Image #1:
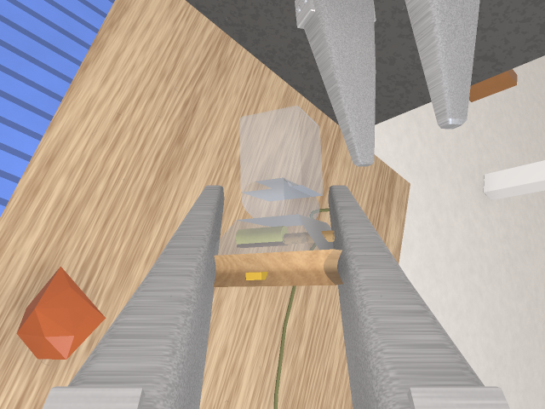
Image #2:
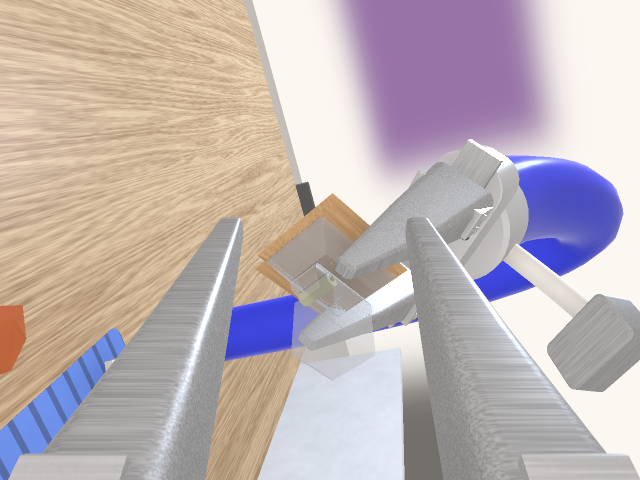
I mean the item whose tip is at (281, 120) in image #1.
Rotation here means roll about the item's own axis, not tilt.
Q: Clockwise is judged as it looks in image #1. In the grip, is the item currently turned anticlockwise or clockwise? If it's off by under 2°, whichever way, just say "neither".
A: anticlockwise

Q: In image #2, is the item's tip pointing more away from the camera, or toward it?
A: toward
